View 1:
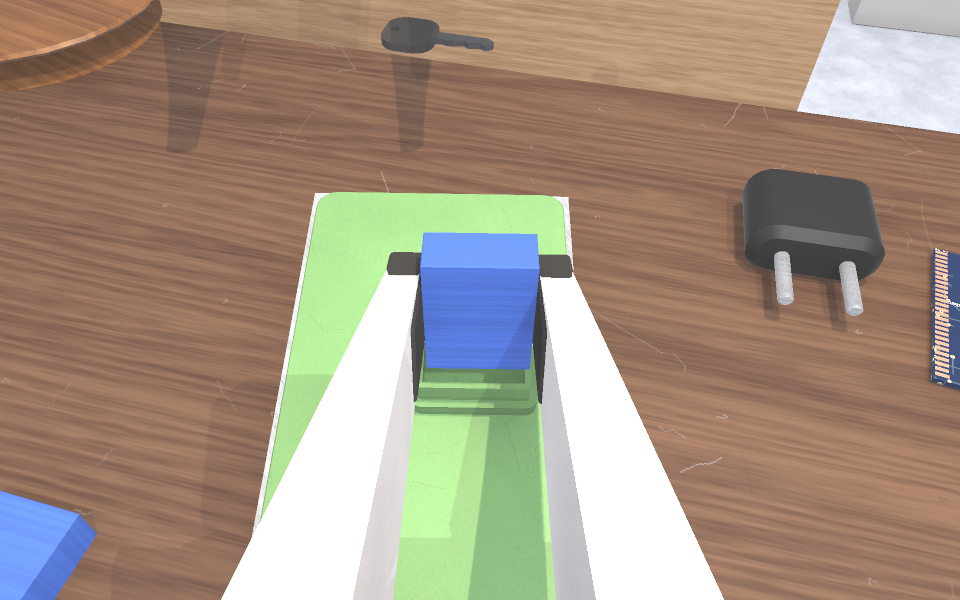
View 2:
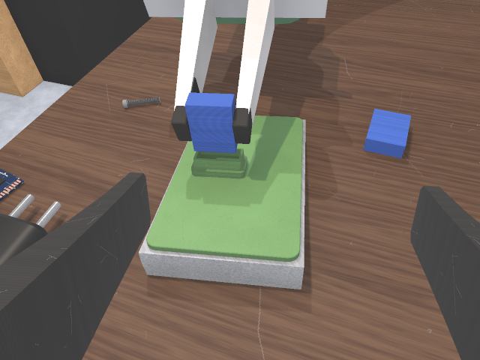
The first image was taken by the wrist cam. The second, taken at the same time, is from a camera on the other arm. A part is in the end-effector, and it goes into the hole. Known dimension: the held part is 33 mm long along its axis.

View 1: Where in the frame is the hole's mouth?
(474, 362)
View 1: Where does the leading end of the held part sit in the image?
(478, 351)
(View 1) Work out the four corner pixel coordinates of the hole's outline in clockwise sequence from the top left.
(424, 341), (524, 342), (525, 383), (422, 382)
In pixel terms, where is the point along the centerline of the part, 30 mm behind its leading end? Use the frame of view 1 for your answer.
(479, 258)
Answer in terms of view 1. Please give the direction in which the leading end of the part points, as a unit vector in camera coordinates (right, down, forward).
[-0.01, 0.69, 0.72]
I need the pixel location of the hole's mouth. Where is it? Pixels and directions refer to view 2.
(218, 153)
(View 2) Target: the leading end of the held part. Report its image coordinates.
(216, 146)
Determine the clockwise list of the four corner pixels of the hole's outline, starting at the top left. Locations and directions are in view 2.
(200, 147), (241, 149), (238, 160), (196, 158)
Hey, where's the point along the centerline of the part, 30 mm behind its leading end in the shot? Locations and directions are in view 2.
(210, 103)
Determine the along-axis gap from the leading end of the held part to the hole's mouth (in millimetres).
5.1 mm
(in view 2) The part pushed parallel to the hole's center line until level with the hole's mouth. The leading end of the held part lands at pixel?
(217, 153)
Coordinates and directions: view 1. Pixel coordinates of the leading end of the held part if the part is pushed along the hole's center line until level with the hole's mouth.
(478, 362)
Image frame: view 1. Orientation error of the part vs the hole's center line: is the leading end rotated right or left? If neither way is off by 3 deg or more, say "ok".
ok
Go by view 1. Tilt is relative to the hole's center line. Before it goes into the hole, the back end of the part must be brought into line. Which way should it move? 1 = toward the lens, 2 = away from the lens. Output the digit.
1
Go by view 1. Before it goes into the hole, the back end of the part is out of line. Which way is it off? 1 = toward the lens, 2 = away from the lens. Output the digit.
2
